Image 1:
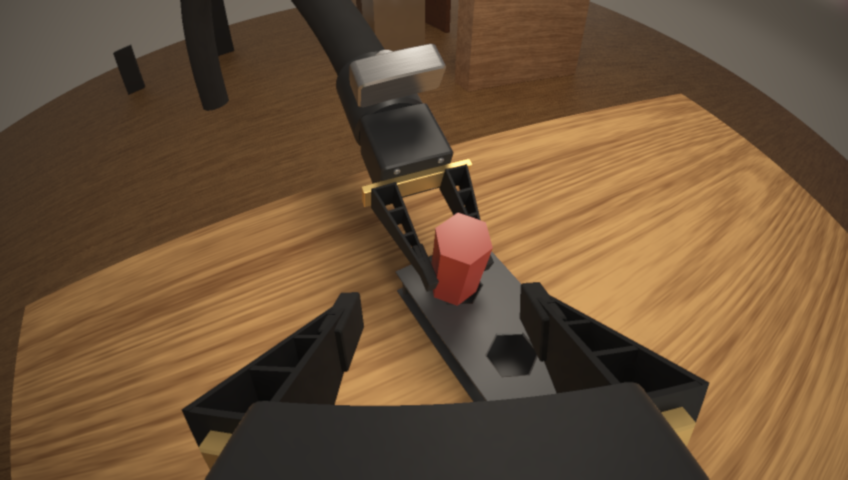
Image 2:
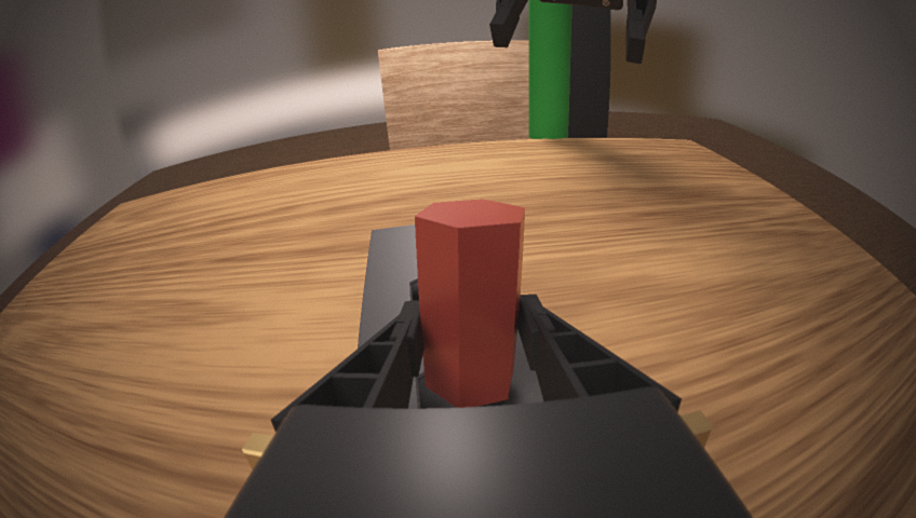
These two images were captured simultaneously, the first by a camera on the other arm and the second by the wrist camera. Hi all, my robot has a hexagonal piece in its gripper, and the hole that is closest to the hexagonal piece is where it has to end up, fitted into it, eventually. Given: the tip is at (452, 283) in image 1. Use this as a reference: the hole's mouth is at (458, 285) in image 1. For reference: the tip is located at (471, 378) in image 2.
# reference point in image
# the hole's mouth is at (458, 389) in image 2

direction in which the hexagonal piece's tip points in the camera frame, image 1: [-0.03, 0.51, 0.86]
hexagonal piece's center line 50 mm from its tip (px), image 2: (472, 258)
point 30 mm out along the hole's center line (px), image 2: (453, 338)
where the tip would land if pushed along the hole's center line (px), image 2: (471, 387)
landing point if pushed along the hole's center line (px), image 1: (452, 288)
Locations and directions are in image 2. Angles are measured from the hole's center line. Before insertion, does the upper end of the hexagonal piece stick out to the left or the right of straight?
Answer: right
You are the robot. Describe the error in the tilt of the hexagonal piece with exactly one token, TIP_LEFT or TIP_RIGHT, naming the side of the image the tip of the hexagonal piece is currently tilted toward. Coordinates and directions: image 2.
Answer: TIP_LEFT
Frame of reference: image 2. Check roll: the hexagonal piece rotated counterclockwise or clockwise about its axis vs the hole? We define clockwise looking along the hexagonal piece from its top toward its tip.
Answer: clockwise
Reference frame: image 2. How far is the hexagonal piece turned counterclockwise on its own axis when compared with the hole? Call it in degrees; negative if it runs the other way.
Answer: -22
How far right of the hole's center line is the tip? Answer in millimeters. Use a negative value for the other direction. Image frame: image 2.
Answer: 5.3
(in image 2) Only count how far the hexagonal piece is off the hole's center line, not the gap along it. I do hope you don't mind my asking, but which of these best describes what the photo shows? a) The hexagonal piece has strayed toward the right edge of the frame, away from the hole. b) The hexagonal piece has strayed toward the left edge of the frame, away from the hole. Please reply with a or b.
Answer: a
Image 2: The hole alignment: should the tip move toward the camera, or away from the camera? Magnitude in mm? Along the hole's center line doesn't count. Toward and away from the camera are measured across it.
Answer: toward, 0.4 mm
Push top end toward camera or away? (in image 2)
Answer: toward
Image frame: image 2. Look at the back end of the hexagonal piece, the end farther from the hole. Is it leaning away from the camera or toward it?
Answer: Away
